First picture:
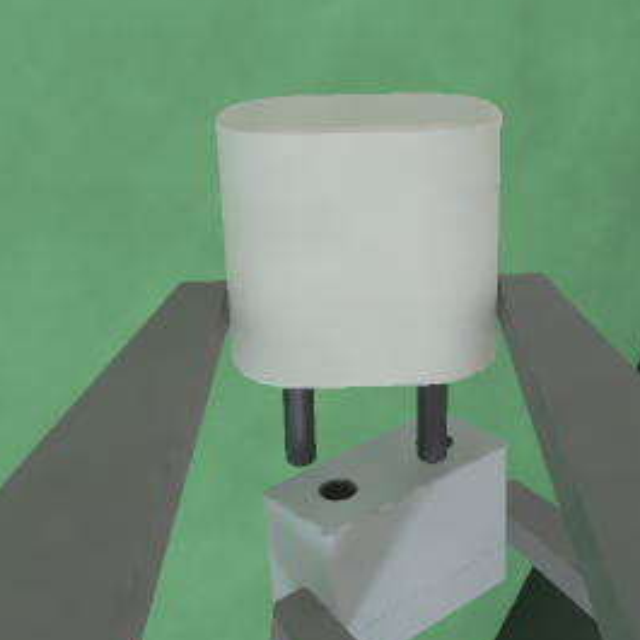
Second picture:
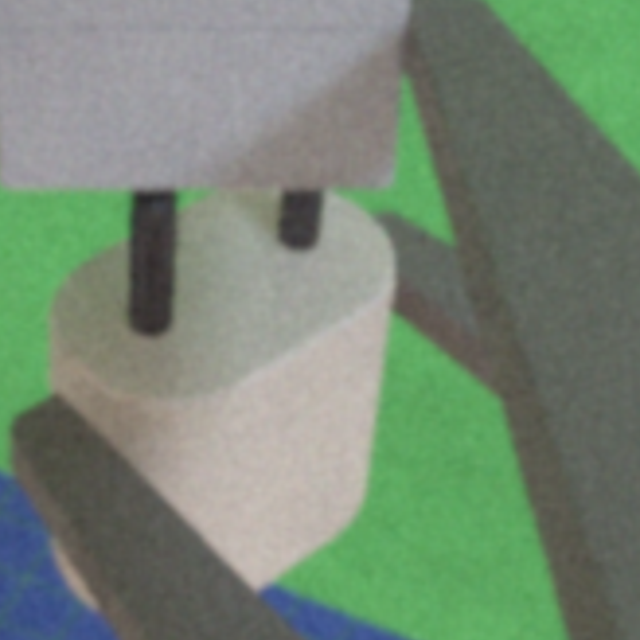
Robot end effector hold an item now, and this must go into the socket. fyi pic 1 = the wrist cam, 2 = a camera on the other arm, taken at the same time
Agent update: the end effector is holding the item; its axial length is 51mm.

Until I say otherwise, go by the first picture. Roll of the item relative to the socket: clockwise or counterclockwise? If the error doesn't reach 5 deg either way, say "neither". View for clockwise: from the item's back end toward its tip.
Clockwise

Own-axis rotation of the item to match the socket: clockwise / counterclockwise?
Counterclockwise

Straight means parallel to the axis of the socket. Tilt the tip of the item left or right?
Right

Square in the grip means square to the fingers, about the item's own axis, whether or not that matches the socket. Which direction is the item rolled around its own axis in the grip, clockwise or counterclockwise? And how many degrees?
0 deg

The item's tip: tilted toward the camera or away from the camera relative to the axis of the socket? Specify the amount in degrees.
Toward, 1 deg

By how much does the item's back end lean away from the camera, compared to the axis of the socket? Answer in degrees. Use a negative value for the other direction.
1

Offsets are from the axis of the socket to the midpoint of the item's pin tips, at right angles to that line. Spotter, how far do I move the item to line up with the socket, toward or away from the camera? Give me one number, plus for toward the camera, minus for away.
-2.0 mm

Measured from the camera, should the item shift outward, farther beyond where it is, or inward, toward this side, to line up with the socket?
Outward

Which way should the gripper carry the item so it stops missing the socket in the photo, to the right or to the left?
It should carry it to the right.
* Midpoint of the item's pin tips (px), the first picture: (366, 459)
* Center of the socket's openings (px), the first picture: (387, 465)
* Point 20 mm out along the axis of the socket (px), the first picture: (382, 341)
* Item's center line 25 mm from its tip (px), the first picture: (362, 298)
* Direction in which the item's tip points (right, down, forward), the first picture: [0.02, 0.94, 0.34]
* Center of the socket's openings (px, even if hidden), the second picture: (195, 133)
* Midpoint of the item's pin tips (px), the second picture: (234, 149)
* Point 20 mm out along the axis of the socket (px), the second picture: (195, 290)
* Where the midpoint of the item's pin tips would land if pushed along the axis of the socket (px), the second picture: (235, 130)
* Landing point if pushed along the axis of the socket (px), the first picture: (367, 473)

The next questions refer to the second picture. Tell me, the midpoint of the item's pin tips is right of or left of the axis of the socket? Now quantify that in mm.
Right, 3.6 mm

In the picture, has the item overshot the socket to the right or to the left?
It has overshot to the right.
